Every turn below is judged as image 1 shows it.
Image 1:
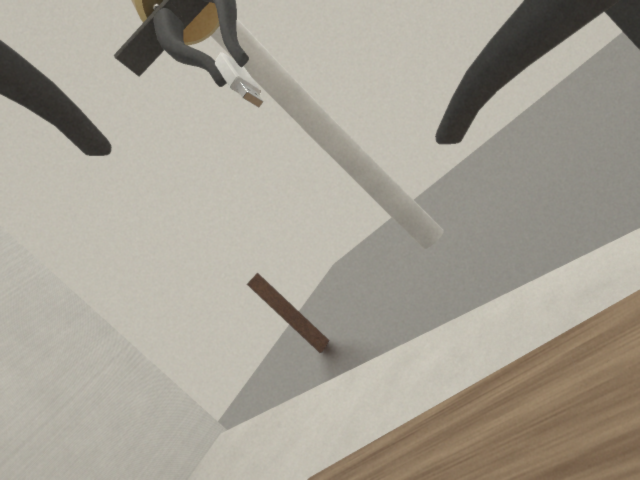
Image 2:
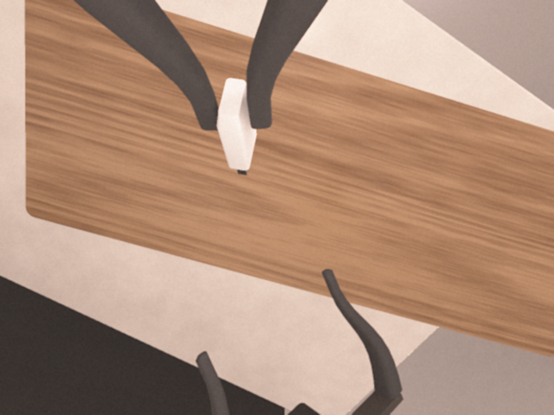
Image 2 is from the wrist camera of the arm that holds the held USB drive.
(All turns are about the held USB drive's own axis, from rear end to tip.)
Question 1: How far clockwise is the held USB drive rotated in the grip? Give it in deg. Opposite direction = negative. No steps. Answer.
-12
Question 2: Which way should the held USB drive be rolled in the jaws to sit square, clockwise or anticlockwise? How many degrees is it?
clockwise, 12°
